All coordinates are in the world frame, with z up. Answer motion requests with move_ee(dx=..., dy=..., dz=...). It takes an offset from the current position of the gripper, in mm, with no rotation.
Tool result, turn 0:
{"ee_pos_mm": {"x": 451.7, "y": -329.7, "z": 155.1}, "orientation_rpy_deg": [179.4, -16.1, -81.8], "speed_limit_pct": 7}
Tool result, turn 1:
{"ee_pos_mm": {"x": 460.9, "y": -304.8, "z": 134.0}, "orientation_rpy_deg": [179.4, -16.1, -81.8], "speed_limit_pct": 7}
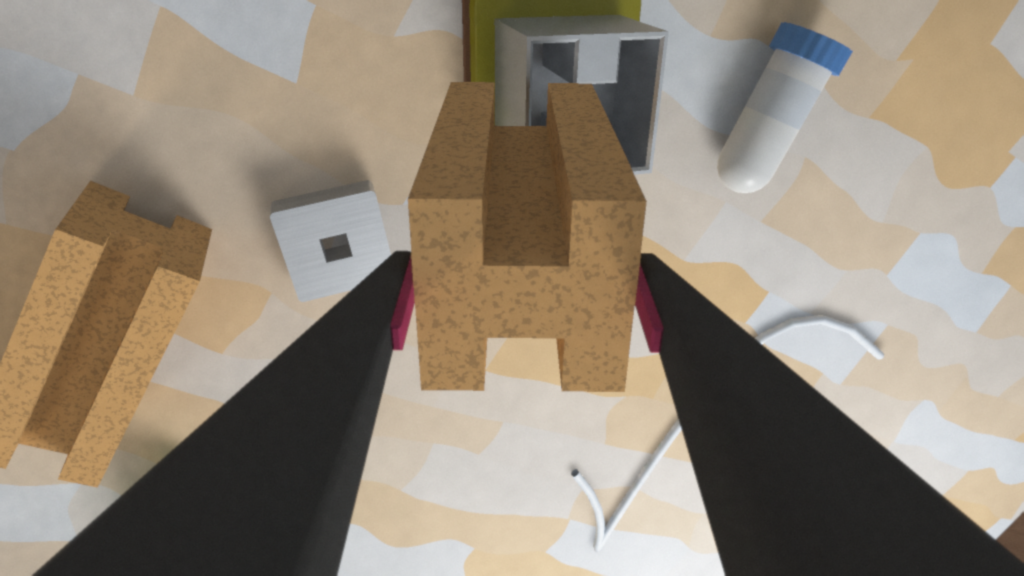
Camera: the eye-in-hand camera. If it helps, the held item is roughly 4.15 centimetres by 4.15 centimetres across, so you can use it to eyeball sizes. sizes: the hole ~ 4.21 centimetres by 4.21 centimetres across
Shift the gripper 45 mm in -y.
move_ee(dx=0.0, dy=-45.0, dz=0.0)

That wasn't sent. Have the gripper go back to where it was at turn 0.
move_ee(dx=-9.2, dy=-24.9, dz=21.1)

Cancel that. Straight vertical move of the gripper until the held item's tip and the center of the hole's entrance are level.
move_ee(dx=0.0, dy=0.0, dz=-7.3)
